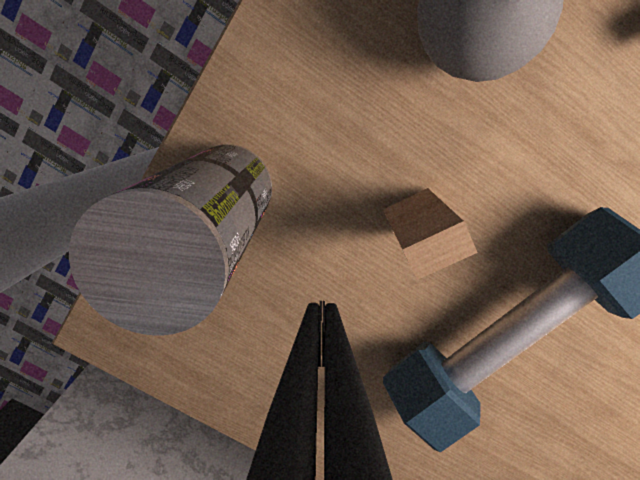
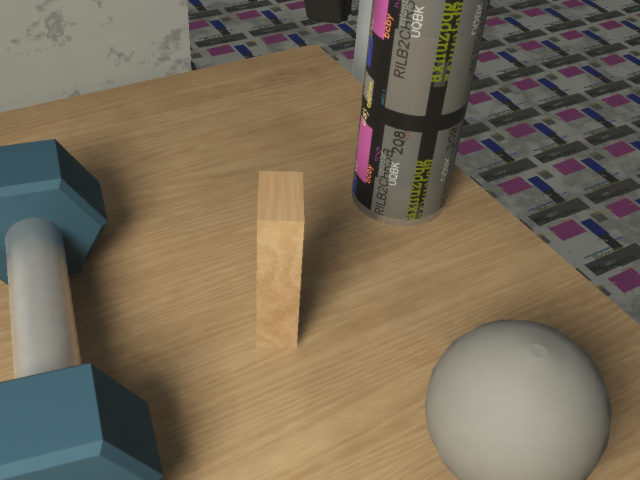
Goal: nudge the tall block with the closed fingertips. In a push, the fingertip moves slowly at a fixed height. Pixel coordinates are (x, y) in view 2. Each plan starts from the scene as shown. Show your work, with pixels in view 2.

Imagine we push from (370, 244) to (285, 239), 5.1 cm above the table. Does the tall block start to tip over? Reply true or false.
Center of mass: (278, 263)
The push is 5.1 cm up, and the edge of the base is 0.9 cm past the center of mass.
Tipping takes table friction over about 0.2, and most tables have more.
Answer: true

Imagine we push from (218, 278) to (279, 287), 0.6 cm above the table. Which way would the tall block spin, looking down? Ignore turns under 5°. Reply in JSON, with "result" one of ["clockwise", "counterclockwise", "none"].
Center of mass: (278, 263)
Looking along the push, its line passes 1.6 cm left of the center of mass.
Pushing on the left turns it clockwise.
Answer: {"result": "clockwise"}
